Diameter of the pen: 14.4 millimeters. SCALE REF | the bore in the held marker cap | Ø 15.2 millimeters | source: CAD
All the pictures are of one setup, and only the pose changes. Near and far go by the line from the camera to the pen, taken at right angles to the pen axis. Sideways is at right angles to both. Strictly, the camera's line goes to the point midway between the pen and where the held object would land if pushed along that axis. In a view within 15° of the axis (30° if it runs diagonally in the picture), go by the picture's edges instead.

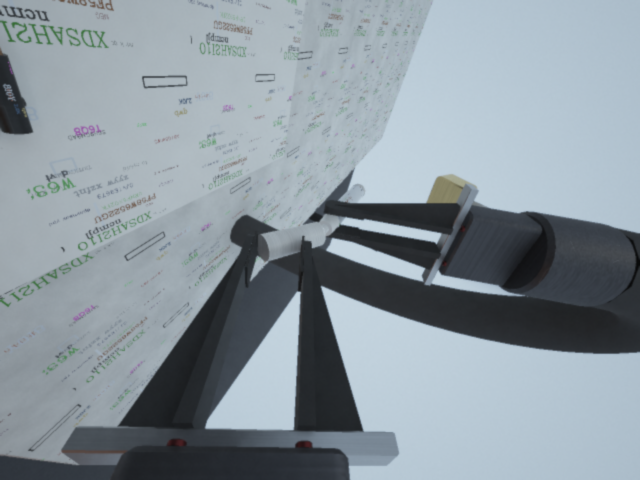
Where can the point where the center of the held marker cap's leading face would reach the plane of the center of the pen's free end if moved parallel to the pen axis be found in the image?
(322, 229)

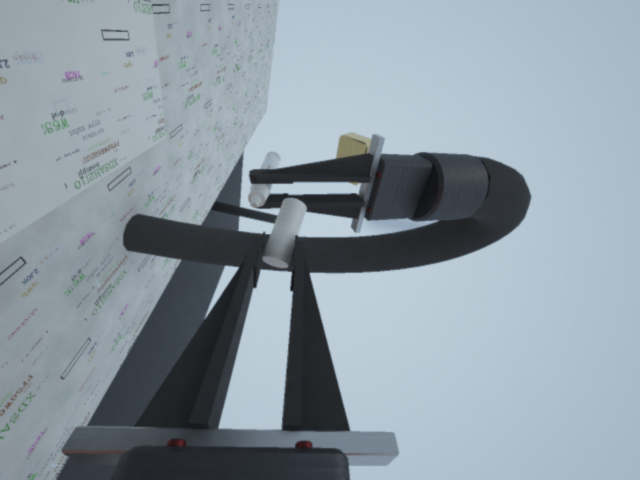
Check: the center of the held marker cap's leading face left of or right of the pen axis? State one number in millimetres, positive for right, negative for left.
+27.3
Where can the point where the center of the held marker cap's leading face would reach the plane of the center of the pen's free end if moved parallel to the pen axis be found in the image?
(295, 202)

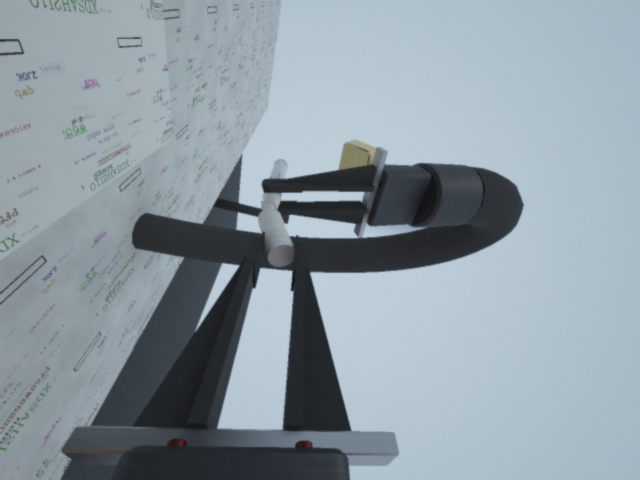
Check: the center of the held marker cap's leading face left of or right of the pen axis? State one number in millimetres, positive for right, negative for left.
+2.6
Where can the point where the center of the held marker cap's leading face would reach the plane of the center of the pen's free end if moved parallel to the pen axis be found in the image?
(271, 211)

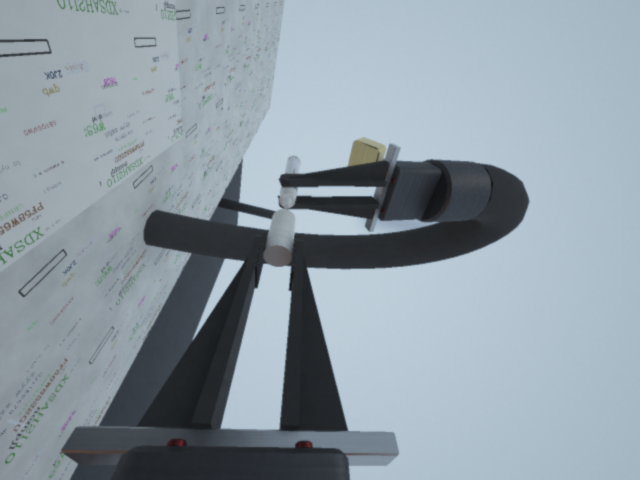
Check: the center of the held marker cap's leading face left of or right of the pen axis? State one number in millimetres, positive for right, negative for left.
0.0
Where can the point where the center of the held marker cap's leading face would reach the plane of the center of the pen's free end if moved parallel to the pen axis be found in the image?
(286, 206)

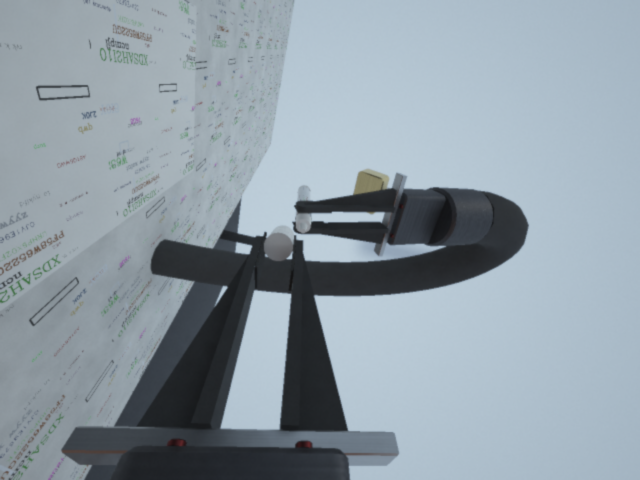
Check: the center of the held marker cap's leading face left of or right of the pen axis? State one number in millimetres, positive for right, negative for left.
-15.7
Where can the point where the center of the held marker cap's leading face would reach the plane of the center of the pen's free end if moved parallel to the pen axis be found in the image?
(284, 225)

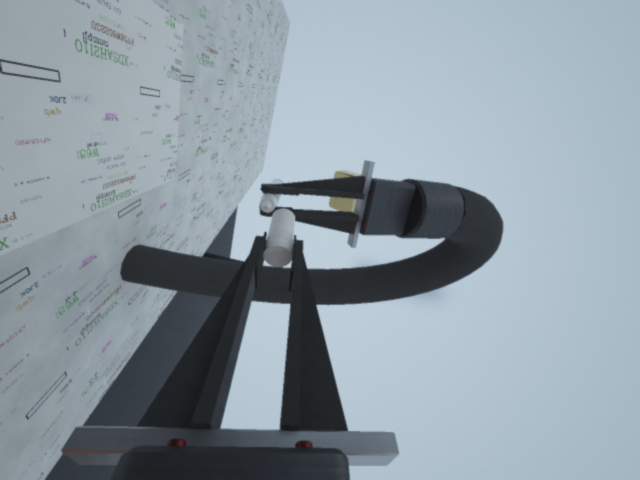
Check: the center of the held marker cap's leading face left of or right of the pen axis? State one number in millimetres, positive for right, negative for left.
+15.7
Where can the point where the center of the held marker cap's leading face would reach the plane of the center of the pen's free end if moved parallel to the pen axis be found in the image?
(285, 210)

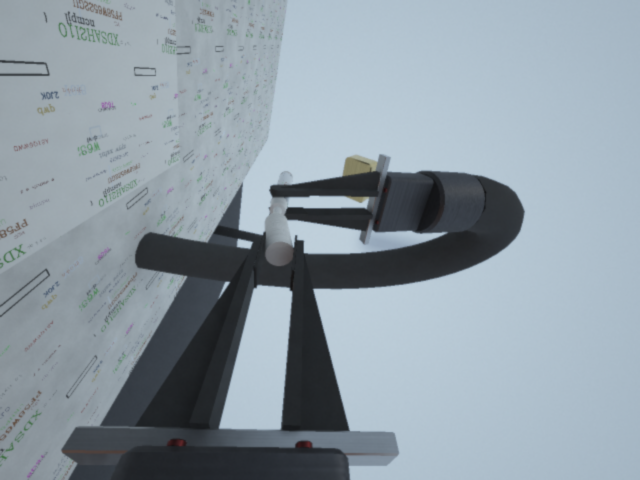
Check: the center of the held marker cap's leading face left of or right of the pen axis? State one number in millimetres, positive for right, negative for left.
+1.6
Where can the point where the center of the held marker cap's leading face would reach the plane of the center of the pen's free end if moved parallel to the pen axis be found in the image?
(277, 216)

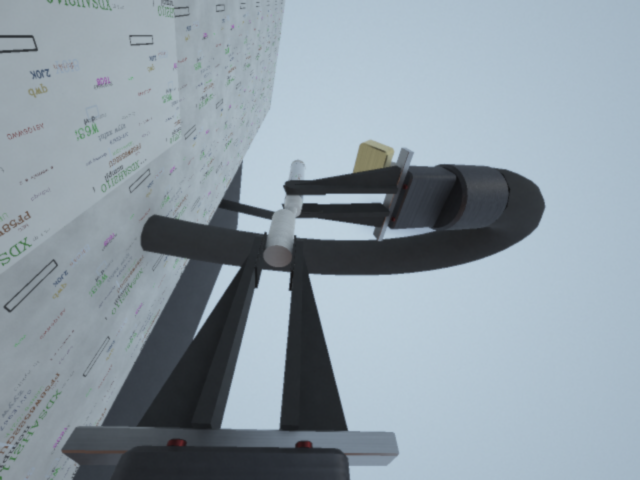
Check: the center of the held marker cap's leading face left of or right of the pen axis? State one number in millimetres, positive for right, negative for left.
-5.4
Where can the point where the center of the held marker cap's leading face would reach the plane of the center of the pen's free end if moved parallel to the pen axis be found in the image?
(284, 218)
